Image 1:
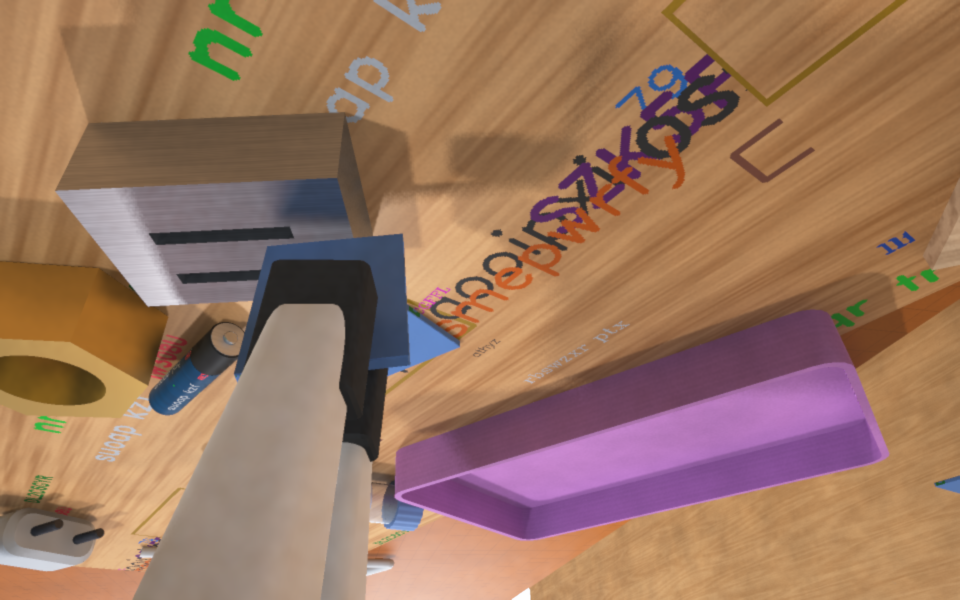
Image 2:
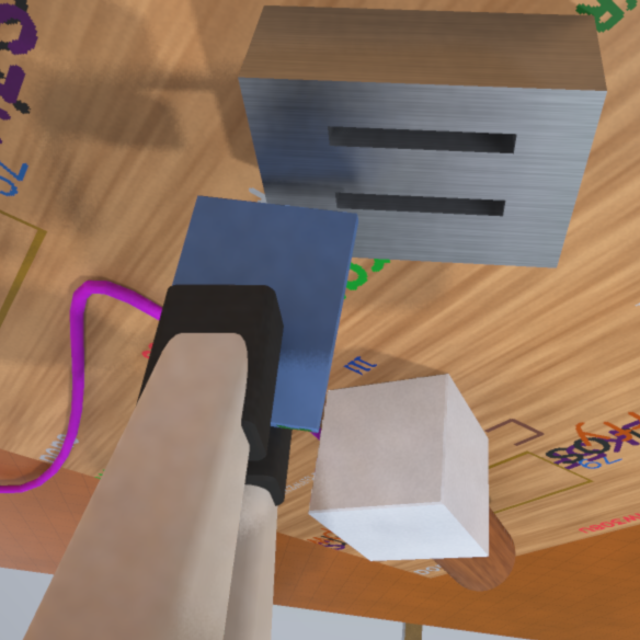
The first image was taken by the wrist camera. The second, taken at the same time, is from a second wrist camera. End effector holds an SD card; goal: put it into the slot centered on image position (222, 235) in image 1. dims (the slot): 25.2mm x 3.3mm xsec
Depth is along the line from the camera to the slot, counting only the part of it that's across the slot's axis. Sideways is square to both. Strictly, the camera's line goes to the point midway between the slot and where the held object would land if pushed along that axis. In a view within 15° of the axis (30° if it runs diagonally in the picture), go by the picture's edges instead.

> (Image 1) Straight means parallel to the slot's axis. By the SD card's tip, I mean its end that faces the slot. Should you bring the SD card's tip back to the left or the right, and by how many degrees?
The left, 1.7°
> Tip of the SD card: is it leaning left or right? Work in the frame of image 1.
Right.
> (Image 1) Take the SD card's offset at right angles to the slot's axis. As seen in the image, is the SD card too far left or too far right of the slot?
Too far right
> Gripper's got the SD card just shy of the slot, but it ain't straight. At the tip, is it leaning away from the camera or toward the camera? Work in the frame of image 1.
Away
